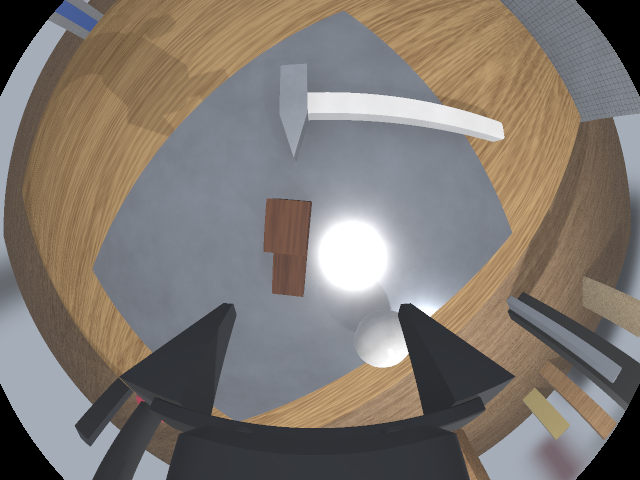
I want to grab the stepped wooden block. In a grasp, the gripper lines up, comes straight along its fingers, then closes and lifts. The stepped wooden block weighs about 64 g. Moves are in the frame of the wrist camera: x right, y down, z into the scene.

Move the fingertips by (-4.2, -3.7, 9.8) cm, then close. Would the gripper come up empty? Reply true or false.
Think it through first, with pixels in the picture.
Open fingertips: (232, 236) and (317, 236)
Their height above the table: 2.1 cm
Way in: clear.
The fingers overlap it by 3.9 cm from their tips.
Width at the pads: 3.1 cm
Once gripped, the pads press on it head-on.
Weight: about 64 g
Center of mass: (290, 237)
The pads can hold that.
Answer: false
